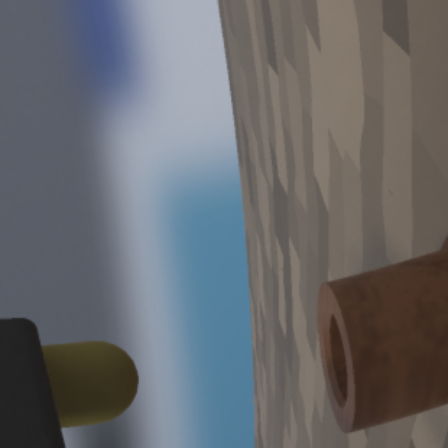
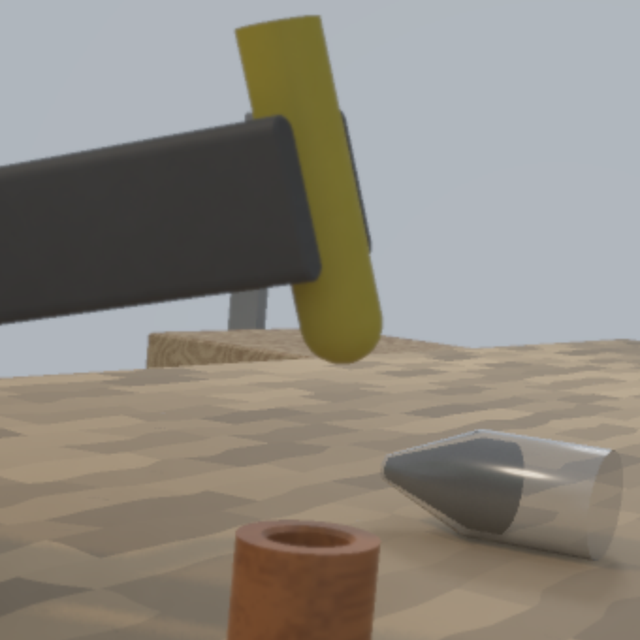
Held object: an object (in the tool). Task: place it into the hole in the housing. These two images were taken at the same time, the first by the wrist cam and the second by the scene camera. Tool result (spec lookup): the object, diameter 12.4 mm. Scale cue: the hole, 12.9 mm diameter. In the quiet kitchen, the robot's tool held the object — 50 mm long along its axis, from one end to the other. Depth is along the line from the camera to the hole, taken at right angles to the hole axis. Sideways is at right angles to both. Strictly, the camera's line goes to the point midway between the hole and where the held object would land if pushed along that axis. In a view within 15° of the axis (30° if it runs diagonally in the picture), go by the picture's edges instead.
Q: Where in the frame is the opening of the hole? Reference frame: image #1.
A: [334, 358]
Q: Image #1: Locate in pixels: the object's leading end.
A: [136, 377]
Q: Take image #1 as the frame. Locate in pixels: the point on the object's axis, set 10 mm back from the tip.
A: [66, 385]
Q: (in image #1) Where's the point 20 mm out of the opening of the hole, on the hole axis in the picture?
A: [191, 388]
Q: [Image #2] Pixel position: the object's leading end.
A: [349, 362]
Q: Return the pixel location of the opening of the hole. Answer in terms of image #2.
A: [308, 536]
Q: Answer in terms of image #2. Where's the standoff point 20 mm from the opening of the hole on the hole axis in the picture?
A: [320, 407]
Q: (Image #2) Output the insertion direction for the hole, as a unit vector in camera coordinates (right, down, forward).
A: [-0.11, 0.99, 0.10]
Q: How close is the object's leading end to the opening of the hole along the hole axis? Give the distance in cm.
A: 2.75 cm
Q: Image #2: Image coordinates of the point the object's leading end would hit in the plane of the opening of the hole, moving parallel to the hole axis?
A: [333, 540]
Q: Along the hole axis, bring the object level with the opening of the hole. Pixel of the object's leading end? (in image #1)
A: [327, 340]
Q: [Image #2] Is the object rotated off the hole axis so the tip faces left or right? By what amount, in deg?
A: right, 17 deg
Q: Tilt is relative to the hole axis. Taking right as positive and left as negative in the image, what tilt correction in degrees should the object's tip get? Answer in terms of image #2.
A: -17°
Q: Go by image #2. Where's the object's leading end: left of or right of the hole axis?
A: right
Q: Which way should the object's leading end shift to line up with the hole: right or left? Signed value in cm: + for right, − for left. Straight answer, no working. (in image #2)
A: -0.38
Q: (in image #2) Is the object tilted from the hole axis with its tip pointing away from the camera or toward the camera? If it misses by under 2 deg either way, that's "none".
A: away
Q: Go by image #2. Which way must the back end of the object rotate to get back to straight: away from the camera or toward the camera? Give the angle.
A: Away from the camera, 4°
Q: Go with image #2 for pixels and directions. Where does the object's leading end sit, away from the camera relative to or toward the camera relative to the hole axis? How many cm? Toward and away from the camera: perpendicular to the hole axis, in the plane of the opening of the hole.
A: toward, 0.19 cm
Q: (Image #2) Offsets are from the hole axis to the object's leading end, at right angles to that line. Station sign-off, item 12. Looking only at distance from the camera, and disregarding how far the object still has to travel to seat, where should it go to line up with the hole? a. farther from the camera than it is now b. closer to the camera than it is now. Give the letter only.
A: a
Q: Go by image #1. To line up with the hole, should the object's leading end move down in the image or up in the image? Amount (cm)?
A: down, 0.28 cm
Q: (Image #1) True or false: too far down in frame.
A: False
